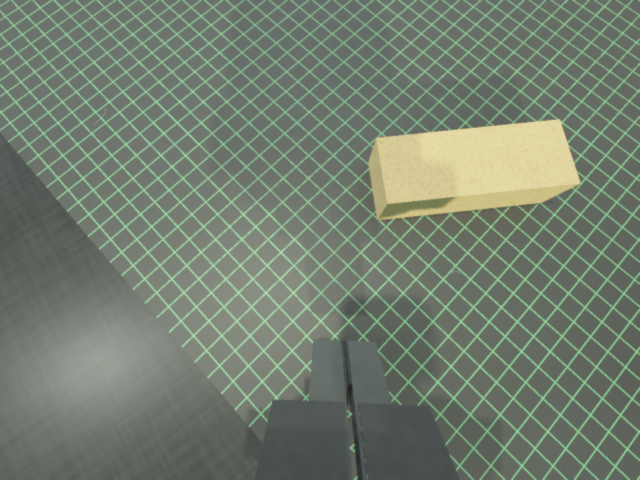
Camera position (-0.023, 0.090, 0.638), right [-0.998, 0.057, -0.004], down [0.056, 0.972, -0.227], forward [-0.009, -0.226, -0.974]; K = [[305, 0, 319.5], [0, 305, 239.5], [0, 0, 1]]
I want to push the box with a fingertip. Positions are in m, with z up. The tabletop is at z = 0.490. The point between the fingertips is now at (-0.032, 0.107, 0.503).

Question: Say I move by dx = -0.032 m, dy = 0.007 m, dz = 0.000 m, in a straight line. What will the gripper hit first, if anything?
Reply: Nothing

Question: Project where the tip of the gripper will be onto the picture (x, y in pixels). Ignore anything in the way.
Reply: (421, 361)
